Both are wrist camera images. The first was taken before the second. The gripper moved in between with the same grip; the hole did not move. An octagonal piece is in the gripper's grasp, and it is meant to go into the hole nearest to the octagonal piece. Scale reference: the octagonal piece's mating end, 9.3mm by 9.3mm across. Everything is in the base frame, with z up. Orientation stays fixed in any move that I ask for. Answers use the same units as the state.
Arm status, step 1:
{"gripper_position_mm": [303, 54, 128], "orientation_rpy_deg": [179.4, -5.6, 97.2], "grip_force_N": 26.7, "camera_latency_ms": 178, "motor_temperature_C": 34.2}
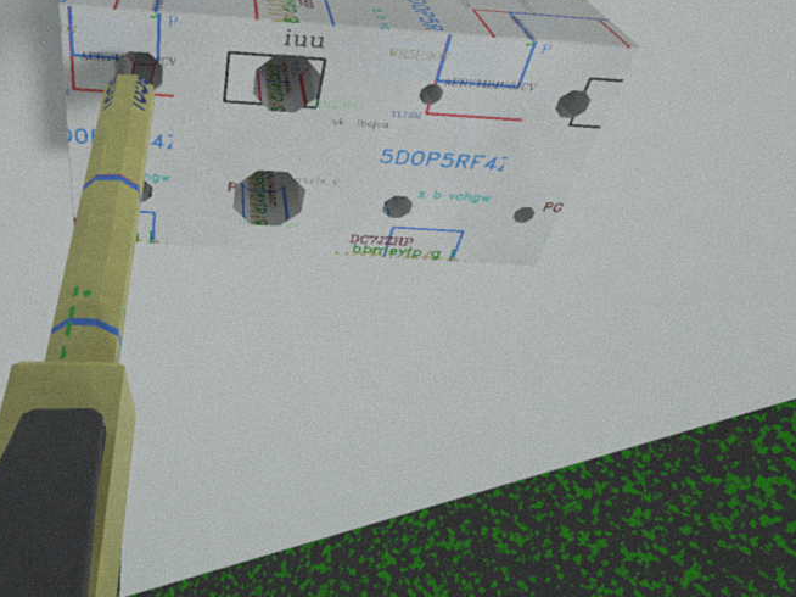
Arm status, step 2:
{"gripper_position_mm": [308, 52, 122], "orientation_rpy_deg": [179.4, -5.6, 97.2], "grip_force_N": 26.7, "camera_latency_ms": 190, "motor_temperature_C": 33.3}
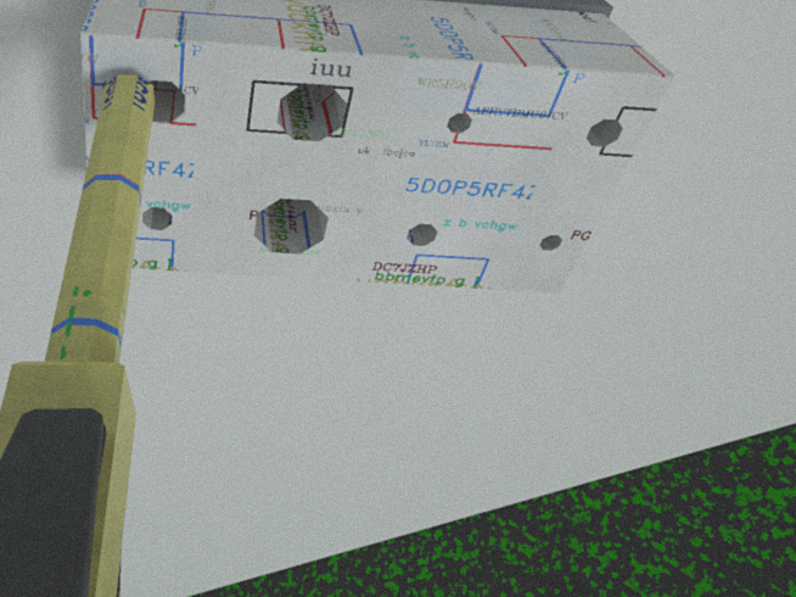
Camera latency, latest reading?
190 ms
